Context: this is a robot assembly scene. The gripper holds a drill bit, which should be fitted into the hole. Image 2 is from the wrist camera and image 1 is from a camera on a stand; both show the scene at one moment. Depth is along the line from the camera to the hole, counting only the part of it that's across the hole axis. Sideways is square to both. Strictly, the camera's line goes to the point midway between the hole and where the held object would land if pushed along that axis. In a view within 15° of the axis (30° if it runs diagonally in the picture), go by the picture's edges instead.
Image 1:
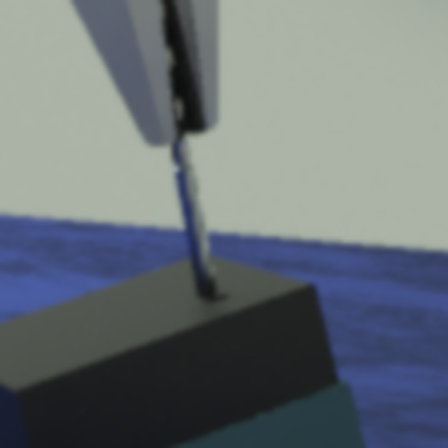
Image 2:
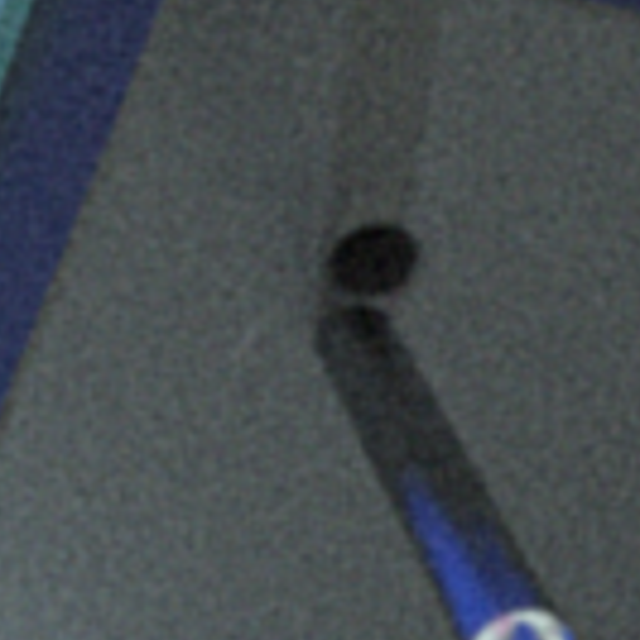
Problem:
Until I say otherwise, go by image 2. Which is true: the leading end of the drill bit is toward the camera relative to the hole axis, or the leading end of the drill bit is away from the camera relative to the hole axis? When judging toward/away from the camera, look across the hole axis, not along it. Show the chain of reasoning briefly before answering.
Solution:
Image 2: leading end at (353, 335), hole at (375, 266)
Image 1: leading end at (207, 295), hole at (216, 298)
Let g be the gap along the axis, d the offset away from image 2's camera, and s the offset to the right in image 2
s ≈ -2.6 mm
In image 2 it looks 2.8 mm out along the axis: 0.58 g + 0.82 d + 0.01 s = 2.8
In image 1 it looks 1.1 mm out along the axis: 0.98 g + 0.1 d - 0.18 s = 1.1
Solving: g = 0.3 mm, d = 3.2 mm
So: away
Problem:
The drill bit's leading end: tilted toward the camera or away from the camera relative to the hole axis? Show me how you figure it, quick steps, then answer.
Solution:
If it were straight, the drill bit would be seen about 36° from end-on
It's seen about 32° from end-on
Its back end leans 36 - 32 = 4° toward the camera, so its leading end points away from the camera
So: away
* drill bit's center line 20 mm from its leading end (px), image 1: (190, 203)
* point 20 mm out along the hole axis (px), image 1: (193, 206)
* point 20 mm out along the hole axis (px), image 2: (496, 497)
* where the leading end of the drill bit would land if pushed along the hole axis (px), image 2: (351, 332)
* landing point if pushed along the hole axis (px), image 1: (208, 297)
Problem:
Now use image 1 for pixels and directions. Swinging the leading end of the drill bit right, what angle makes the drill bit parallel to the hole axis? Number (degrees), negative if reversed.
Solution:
+3
